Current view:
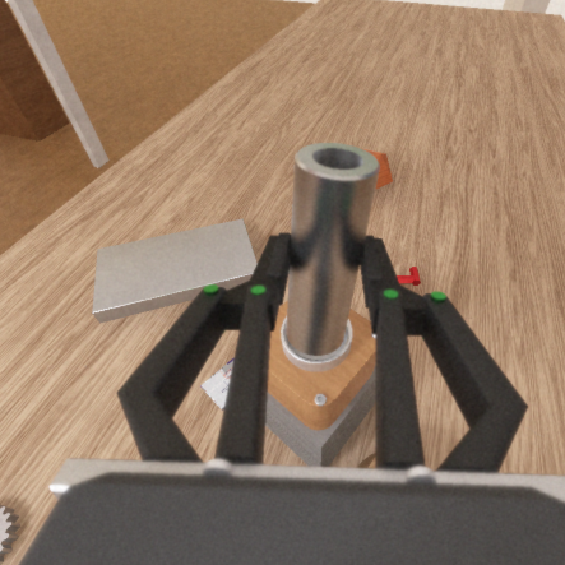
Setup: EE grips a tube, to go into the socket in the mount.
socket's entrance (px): [316, 330]
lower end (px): [315, 331]
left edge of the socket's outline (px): [285, 330]
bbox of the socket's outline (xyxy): [285, 304, 348, 358]
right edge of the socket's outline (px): [348, 330]
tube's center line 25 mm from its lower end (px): [319, 297]
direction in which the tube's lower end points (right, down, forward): [-0.09, 0.76, 0.64]
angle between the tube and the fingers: 81°
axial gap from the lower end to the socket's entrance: 9.8 mm
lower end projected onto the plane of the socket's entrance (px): [315, 341]
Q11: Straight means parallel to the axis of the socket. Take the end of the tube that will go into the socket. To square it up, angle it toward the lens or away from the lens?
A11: Away from the lens
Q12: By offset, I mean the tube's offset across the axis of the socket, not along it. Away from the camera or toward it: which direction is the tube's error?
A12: Toward the camera.
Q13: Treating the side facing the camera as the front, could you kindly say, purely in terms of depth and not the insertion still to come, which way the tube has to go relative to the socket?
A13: Toward the back
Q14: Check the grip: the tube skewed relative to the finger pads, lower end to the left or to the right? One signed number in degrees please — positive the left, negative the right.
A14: 5
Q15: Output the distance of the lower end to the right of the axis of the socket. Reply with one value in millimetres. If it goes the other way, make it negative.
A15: -0.7
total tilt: 9°
